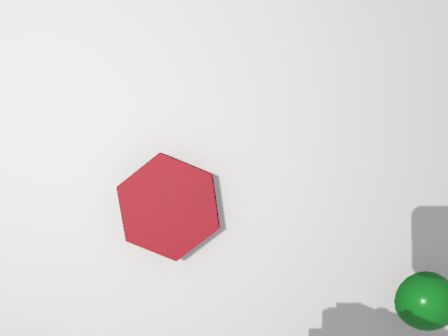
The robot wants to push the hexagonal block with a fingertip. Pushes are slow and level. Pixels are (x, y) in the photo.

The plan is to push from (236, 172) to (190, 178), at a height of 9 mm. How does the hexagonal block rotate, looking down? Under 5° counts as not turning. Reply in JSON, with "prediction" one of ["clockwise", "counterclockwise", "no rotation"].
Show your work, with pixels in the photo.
In the photo, it goes mostly left.
The center of mass is at (169, 207).
The push's line passes above the center of mass.
Pushing left, above the center of mass, turns it counterclockwise.
Answer: {"prediction": "counterclockwise"}
